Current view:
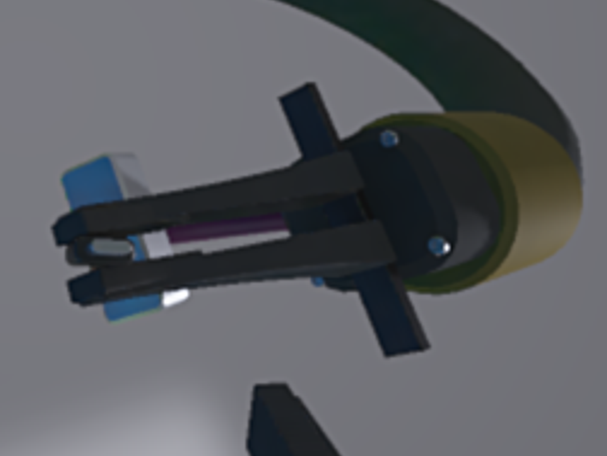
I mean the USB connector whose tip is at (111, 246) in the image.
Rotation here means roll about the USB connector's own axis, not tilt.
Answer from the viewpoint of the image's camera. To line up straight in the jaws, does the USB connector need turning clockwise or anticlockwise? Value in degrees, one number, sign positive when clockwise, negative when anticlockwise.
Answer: -16

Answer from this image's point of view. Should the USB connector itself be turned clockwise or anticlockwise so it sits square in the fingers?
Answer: Anticlockwise

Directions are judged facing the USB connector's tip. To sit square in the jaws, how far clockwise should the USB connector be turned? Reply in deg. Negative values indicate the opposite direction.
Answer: -16

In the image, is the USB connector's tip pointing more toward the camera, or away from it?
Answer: Toward
